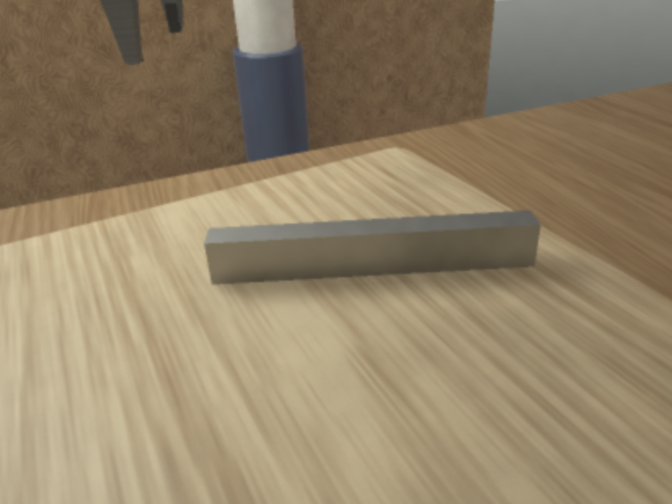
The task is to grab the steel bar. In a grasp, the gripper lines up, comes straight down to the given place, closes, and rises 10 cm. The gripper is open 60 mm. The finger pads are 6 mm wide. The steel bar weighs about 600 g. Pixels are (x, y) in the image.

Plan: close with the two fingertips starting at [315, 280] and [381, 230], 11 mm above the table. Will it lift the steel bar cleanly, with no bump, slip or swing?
No
